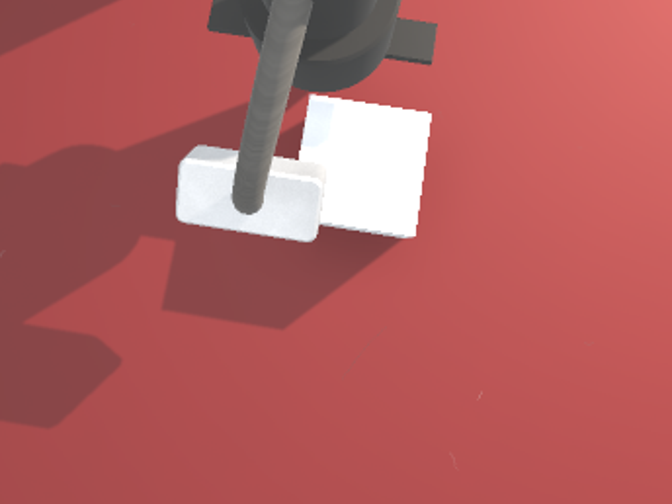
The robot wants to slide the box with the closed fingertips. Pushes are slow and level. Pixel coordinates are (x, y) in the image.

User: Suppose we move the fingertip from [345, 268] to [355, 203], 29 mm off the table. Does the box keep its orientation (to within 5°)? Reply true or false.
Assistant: true

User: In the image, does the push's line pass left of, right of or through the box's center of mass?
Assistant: Through it

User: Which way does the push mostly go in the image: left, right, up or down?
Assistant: up
